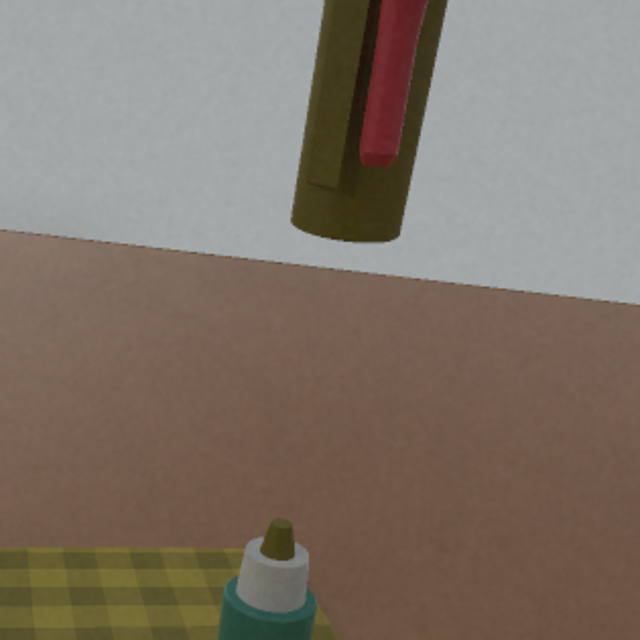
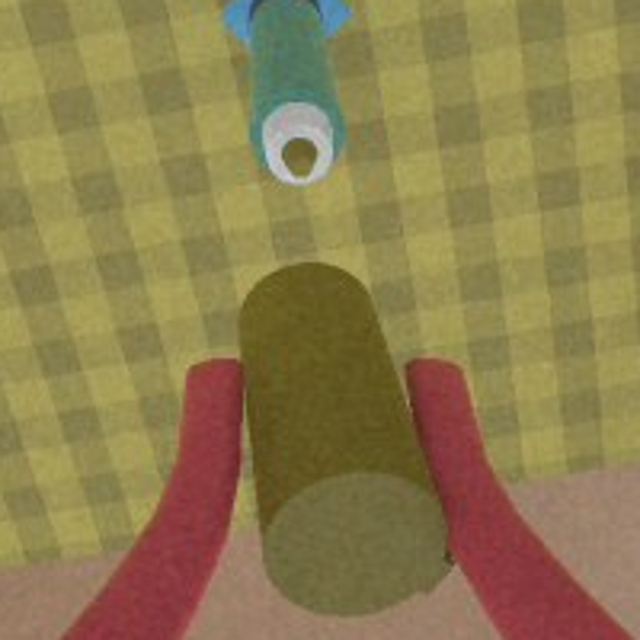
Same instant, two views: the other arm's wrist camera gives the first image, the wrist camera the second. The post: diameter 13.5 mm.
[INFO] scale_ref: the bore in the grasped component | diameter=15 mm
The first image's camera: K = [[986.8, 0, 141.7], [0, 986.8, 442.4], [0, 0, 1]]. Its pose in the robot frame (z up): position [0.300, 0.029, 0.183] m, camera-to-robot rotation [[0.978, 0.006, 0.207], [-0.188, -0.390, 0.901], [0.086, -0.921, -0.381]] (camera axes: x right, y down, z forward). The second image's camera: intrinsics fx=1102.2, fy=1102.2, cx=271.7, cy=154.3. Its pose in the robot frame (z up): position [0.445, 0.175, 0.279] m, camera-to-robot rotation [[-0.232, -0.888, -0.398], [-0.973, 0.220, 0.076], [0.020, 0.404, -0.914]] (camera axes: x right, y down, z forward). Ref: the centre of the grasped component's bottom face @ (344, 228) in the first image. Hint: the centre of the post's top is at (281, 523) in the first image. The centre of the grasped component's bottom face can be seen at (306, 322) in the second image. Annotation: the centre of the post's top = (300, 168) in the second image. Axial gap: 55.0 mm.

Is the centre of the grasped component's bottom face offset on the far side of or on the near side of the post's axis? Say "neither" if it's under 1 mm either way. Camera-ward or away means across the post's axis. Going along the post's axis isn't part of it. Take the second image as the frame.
near side
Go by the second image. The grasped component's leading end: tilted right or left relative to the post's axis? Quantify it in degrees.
left, 4.0 degrees
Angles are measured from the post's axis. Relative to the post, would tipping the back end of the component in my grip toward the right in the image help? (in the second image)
No
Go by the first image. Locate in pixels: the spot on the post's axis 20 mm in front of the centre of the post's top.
(297, 424)
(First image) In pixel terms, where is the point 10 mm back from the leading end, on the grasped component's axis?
(355, 168)
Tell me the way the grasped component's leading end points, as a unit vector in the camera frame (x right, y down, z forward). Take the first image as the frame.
[-0.09, 0.89, 0.44]
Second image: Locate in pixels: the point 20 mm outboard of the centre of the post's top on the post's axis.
(306, 219)
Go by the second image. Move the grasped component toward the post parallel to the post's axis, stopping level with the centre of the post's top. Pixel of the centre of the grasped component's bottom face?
(291, 153)
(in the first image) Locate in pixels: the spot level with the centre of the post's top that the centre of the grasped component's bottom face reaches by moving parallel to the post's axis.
(296, 520)
